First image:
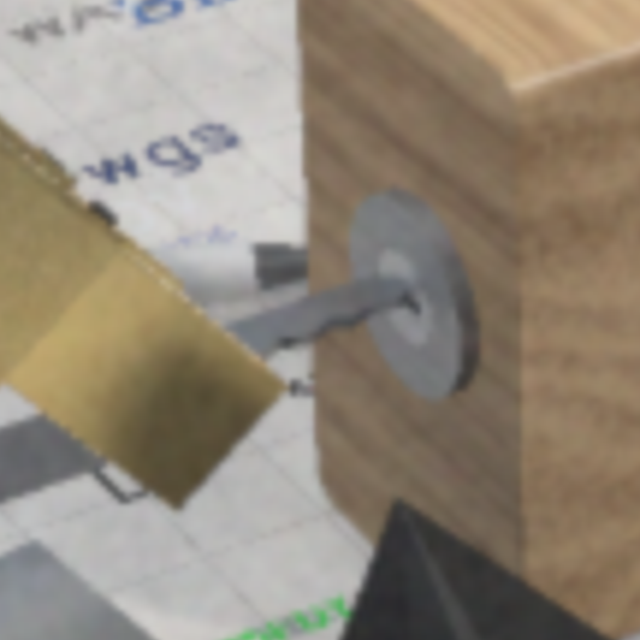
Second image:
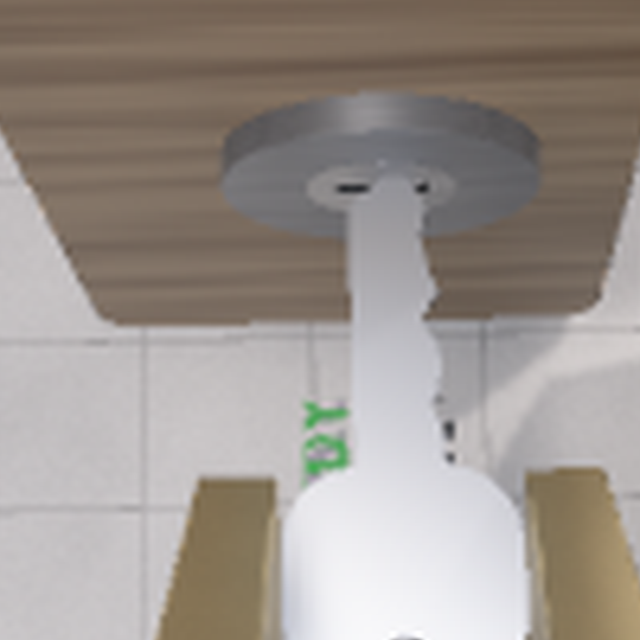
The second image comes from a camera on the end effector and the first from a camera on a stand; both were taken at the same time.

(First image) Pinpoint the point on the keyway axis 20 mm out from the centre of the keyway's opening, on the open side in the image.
(284, 338)
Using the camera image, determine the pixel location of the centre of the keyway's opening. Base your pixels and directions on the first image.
(404, 297)
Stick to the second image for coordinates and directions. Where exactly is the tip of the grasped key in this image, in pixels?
(393, 180)
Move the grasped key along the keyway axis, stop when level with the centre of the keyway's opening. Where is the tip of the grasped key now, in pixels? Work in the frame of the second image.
(393, 179)
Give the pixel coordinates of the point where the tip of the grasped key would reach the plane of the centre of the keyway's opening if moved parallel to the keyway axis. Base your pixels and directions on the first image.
(407, 286)
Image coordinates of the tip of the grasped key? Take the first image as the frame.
(406, 286)
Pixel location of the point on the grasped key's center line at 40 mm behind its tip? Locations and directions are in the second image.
(404, 587)
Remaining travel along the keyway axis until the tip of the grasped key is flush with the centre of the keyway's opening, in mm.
0.1 mm
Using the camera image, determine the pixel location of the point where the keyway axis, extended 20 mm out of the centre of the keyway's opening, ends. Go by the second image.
(387, 386)
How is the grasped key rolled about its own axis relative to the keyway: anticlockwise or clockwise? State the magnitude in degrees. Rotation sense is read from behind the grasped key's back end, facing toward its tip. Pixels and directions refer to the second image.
Hard to tell from this view: somewhere between 16.0° clockwise and 12.0° anticlockwise. I'd look again from closer, or from another side.
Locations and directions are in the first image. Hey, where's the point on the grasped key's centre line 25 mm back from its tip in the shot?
(256, 339)
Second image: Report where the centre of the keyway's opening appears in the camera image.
(381, 188)
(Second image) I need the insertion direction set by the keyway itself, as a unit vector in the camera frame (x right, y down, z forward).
[-0.03, -0.99, 0.17]
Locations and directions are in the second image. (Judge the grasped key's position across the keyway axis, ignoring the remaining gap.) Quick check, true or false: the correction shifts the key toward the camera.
False
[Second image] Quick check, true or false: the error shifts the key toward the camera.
True
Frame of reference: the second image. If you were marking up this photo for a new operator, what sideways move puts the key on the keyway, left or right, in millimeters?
Left, 1.1 mm
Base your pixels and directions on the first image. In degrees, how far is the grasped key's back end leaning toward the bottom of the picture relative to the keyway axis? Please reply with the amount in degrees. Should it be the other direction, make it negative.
0.0
